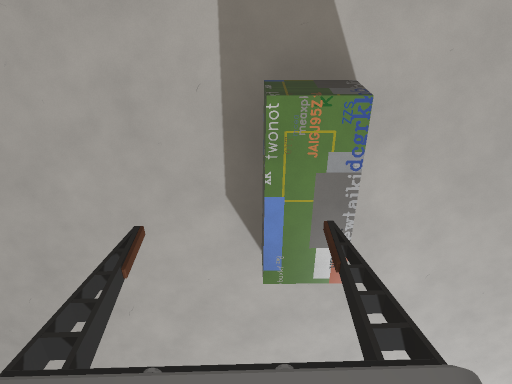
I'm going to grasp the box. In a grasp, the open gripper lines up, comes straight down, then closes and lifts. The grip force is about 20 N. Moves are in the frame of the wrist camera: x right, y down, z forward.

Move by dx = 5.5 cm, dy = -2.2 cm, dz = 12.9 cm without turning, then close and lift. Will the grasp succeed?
Yes
